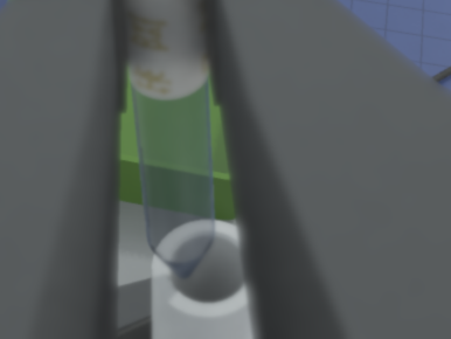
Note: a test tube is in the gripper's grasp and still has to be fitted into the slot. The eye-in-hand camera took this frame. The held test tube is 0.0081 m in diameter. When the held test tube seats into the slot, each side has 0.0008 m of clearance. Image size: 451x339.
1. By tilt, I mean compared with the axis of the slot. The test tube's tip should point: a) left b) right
a
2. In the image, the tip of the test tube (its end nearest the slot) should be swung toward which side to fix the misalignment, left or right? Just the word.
left
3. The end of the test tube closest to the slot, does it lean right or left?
It leans right.
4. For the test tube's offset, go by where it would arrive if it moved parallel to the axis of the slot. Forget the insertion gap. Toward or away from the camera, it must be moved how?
Away from the camera
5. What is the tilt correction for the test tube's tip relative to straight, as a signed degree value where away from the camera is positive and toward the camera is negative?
+1.9°
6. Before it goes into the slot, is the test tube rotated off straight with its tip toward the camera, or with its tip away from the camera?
It's rotated with its tip toward the camera.
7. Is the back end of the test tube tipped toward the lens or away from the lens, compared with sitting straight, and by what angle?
Away from the lens, 1.9°
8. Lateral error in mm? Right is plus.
-3 mm
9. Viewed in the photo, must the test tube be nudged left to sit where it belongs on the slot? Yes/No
No
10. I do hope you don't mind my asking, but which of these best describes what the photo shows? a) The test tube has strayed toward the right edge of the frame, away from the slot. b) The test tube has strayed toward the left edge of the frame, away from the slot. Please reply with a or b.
b
